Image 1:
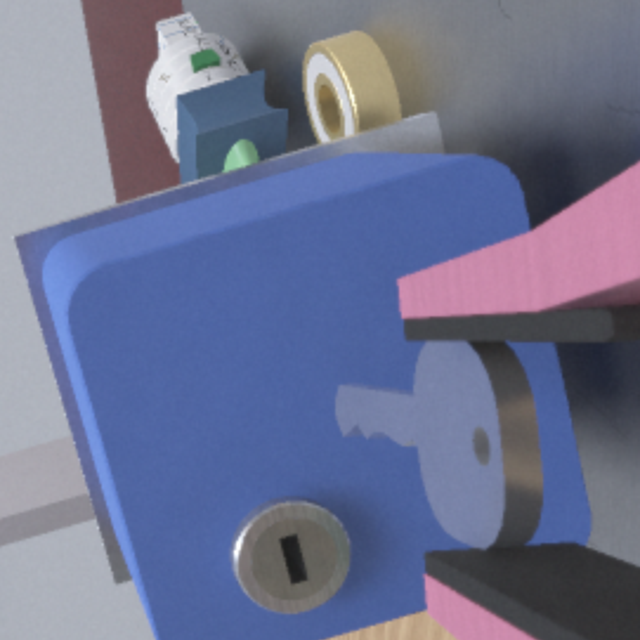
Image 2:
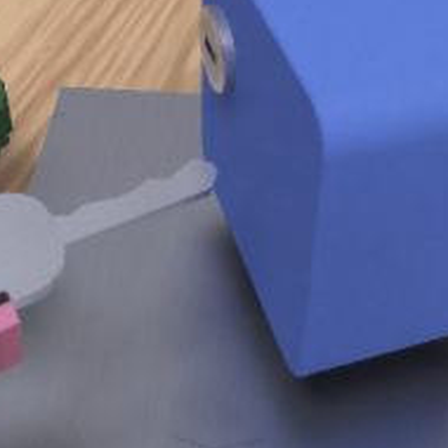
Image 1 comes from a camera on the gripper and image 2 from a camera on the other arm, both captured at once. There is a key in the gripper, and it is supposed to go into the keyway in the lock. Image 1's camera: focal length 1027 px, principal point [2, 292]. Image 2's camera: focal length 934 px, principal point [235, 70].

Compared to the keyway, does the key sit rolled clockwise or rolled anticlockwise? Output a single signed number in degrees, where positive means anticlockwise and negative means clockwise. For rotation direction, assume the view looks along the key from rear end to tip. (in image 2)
-12

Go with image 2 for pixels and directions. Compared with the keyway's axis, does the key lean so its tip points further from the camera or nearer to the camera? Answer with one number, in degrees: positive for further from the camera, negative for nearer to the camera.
9

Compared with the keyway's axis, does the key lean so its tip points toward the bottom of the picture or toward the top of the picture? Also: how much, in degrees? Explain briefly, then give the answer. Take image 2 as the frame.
Tip at [214, 171]
30 mm back along its center line: [75, 223]
If it were straight, that would be at [67, 202]
The difference has a component of 20.6 px toward the bottom of the picture
At about 5.22 px/mm, that's 20.6 / 5.22 = 3.9 mm
Its rear end leans asin(3.9 / 30) = 7° that way, so its tip points toward the top of the picture
So: Up, 7 degrees

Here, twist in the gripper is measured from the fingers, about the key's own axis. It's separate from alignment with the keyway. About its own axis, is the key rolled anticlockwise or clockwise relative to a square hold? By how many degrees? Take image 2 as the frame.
0 degrees

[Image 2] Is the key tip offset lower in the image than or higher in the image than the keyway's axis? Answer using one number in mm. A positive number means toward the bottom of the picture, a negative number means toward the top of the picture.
25.0

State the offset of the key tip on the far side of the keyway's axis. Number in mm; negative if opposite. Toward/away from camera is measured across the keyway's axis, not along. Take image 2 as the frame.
-9.6

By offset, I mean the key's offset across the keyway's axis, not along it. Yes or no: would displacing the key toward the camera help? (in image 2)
No
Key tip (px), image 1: [344, 409]
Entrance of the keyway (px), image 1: [293, 559]
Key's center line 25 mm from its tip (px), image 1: [404, 423]
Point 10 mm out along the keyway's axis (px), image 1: [314, 585]
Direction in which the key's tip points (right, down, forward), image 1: [0.03, 0.04, 1.00]
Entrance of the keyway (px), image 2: [210, 50]
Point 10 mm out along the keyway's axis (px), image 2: [165, 58]
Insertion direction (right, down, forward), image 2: [0.95, -0.18, 0.25]
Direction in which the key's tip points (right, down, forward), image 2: [0.87, -0.29, 0.40]
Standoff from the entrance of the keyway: 6.2 mm
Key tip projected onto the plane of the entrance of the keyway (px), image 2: [243, 165]
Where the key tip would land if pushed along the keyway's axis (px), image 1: [330, 399]

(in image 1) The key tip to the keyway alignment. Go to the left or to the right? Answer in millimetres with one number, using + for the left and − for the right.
4.7

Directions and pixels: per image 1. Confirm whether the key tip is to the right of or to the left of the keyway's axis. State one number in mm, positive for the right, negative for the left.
4.7
